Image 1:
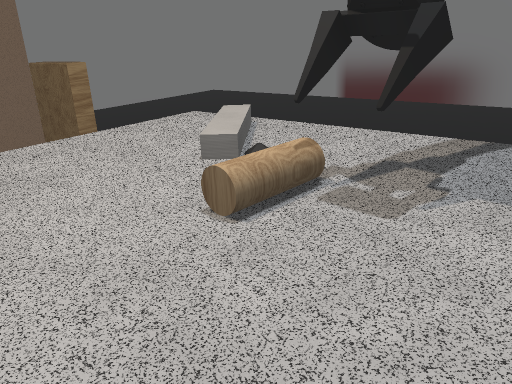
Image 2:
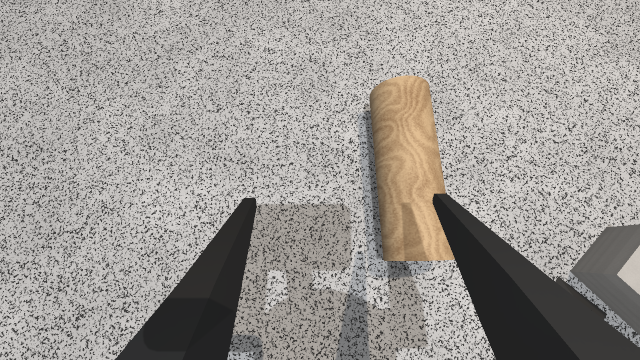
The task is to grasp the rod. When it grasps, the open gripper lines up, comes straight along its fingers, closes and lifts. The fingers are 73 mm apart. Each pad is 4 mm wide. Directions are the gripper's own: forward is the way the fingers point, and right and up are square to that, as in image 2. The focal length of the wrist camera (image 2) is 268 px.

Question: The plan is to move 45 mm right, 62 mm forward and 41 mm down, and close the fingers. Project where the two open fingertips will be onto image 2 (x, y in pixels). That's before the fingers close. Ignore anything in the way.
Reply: (346, 188) and (452, 185)

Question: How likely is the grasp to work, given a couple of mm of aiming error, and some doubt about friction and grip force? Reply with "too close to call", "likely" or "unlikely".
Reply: likely

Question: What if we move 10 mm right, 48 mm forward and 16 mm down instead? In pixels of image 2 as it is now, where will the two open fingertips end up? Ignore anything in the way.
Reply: (292, 170) and (415, 167)

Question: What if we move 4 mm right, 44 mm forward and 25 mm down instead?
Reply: (282, 186) and (403, 184)

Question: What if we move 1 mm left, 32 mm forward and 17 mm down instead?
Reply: (270, 187) and (403, 184)

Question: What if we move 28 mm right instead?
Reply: (322, 199) and (499, 195)
